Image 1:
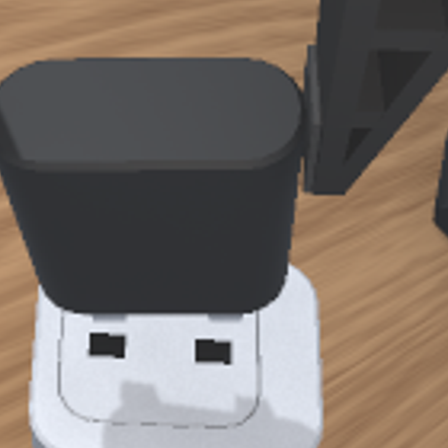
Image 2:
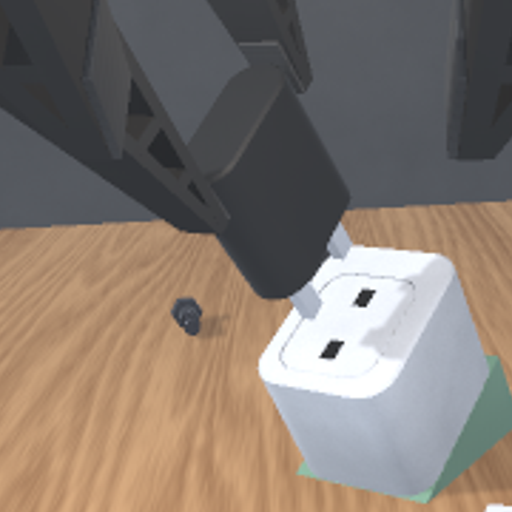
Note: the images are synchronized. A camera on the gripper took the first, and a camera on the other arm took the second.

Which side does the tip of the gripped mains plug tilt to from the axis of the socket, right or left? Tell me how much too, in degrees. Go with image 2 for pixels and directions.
6 degrees right
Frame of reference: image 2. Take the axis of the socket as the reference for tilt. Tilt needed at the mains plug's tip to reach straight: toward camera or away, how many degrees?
Toward, 6°
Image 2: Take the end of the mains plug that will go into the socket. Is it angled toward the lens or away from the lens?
Away from the lens
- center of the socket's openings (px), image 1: (160, 348)
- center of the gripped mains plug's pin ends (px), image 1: (167, 312)
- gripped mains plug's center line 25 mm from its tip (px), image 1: (160, 251)
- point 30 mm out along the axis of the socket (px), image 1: (175, 286)
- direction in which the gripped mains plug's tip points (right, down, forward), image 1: [0.00, 0.46, 0.89]
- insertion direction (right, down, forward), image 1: [-0.15, 0.45, 0.88]
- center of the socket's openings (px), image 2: (348, 323)
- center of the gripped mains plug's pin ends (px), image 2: (328, 281)
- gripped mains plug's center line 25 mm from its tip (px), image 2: (294, 226)
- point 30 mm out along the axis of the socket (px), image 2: (316, 250)
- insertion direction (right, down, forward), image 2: [0.29, 0.75, 0.60]
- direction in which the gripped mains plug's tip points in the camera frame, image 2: [0.35, 0.64, 0.68]
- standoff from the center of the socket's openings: 18 mm
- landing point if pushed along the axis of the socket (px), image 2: (347, 323)
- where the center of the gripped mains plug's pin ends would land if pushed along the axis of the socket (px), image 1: (159, 347)
